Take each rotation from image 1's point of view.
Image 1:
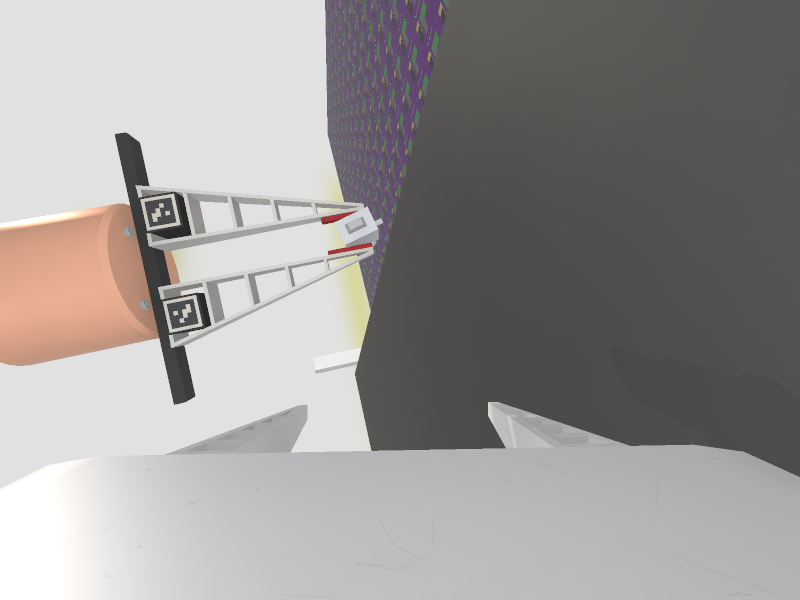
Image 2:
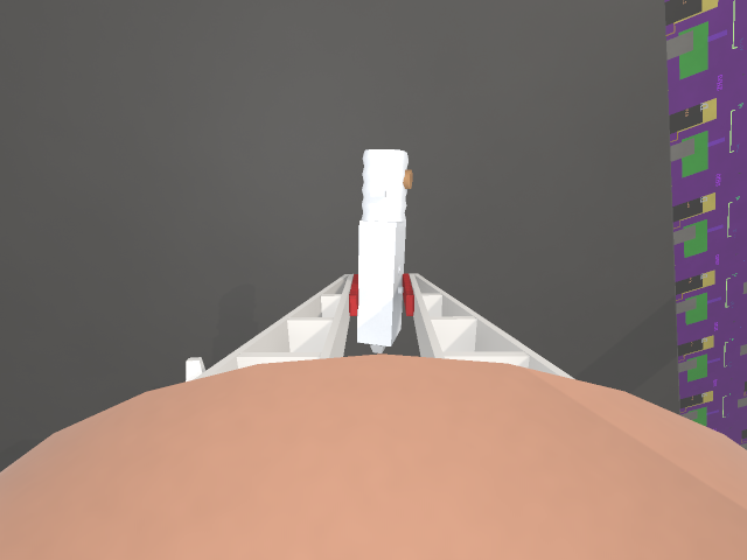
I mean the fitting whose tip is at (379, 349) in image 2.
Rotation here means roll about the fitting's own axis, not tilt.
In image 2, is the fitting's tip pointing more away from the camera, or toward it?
Away
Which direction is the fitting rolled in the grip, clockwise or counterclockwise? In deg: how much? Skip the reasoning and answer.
Counterclockwise, 14 degrees
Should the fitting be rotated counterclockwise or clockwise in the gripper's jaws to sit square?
Clockwise
